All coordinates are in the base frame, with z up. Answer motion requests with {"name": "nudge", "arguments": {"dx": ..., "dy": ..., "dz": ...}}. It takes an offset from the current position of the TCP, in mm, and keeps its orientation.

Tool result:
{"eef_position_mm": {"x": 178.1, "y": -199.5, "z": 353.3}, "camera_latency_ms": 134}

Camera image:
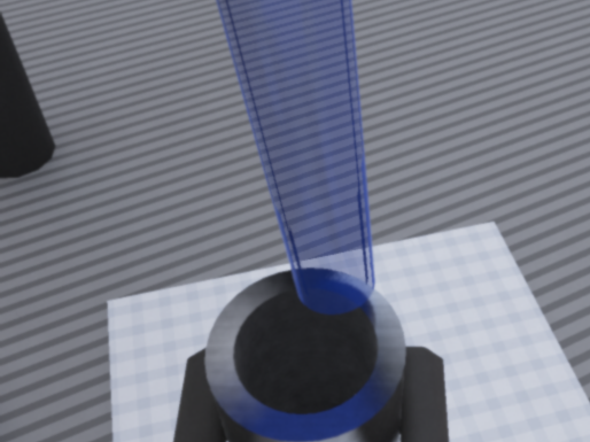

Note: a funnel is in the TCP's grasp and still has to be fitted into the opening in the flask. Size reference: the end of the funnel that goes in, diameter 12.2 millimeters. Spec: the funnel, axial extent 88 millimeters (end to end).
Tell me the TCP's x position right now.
178.1

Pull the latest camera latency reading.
134 ms
